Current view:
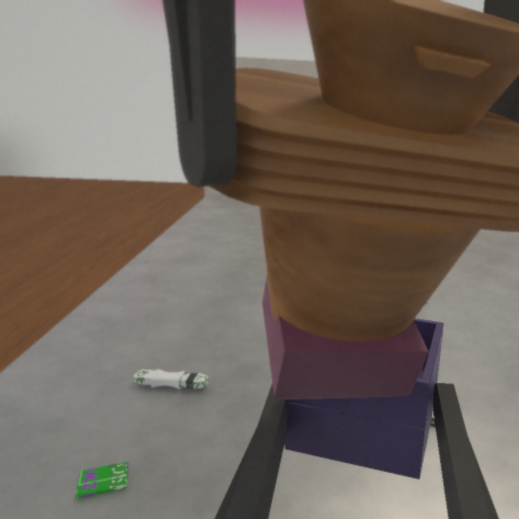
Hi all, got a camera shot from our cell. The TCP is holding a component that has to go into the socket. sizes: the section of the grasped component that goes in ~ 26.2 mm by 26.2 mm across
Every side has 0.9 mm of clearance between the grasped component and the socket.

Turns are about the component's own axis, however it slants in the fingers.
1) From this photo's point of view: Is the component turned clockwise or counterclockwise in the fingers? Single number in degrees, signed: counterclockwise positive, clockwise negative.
-21
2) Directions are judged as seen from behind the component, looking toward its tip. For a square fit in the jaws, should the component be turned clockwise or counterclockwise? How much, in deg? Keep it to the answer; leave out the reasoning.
21° counterclockwise
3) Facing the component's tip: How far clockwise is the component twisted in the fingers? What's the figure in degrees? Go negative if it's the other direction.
-21
